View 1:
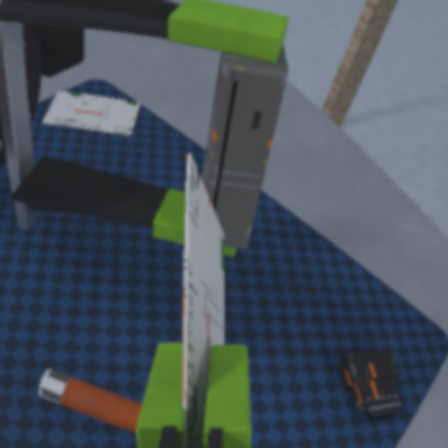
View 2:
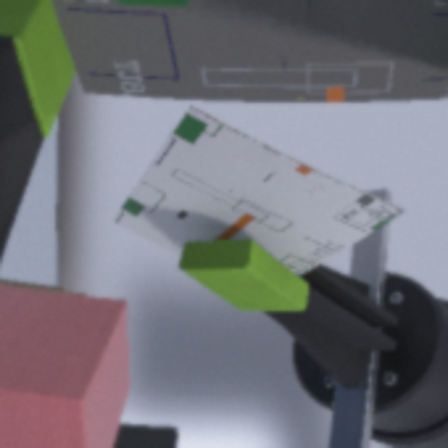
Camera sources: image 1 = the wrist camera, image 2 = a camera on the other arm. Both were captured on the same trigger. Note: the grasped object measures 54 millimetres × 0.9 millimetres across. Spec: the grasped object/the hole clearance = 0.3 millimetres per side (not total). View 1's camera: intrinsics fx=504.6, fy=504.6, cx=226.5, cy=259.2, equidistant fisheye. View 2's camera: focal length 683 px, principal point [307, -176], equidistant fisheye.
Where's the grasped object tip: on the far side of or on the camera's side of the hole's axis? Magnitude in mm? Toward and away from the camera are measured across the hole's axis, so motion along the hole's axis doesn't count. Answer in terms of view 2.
camera's side, 3.5 mm
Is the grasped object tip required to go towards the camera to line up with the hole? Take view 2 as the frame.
no
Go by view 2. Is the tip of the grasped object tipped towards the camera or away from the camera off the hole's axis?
towards
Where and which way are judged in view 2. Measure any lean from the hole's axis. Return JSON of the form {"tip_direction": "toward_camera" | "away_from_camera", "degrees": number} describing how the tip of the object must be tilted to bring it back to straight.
{"tip_direction": "away_from_camera", "degrees": 6}
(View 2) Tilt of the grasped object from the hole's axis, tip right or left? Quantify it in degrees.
right, 24°
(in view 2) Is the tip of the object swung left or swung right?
It's swung right.
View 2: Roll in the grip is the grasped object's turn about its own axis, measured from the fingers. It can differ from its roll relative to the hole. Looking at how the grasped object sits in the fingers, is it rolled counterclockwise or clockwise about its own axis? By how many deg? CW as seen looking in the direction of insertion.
counterclockwise, 8°
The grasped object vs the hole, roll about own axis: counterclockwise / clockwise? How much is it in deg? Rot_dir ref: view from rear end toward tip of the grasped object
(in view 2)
counterclockwise, 16°
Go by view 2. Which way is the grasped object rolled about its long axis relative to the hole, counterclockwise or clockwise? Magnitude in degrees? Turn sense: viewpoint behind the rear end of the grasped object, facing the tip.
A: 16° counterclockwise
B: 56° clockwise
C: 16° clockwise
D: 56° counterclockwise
A
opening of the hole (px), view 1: [223, 154]
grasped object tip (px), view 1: [208, 199]
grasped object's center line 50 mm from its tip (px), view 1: [207, 374]
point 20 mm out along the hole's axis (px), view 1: [221, 193]
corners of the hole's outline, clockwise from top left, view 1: [232, 82], [237, 83], [214, 215], [211, 214]
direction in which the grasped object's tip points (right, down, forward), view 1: [0.00, -0.95, 0.32]
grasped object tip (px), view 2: [300, 163]
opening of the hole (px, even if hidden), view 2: [302, 90]
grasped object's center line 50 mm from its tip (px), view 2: [225, 228]
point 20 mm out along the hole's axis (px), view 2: [303, 143]
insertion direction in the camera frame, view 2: [0.00, -0.86, -0.51]
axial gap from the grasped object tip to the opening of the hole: 22.9 mm
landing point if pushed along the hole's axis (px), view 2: [299, 104]
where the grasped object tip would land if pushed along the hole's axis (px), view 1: [212, 155]
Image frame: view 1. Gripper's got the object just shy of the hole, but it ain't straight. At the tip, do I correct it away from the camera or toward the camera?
Away
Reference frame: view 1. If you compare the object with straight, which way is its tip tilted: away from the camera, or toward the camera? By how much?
Toward the camera, 25 degrees
